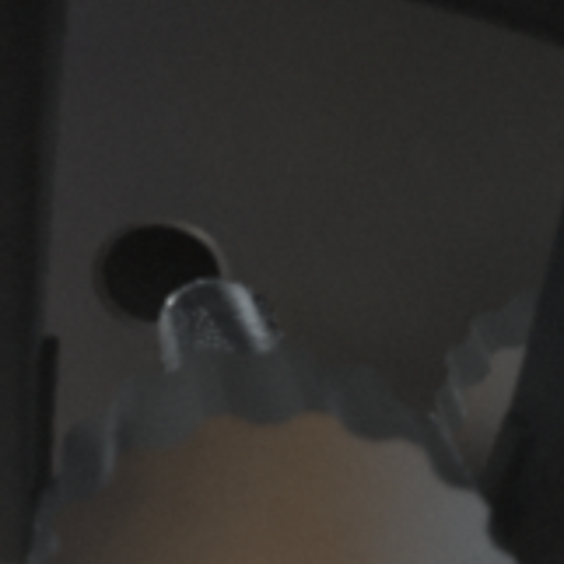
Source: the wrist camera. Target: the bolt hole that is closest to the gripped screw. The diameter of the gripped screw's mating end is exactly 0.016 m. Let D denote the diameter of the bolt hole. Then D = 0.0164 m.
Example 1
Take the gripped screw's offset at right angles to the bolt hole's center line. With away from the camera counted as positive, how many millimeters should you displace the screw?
-3.3 mm

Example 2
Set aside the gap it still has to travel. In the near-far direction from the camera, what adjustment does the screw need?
Move it nearer the camera.

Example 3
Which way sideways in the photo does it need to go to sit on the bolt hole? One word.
left

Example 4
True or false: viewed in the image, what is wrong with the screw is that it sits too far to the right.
True

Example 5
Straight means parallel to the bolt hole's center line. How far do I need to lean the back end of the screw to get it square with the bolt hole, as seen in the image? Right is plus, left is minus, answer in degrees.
-6°

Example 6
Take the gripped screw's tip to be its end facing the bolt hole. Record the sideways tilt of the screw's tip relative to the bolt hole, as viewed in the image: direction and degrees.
Left, 6°

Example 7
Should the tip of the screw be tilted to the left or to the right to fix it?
The tip should be tilted to the right.
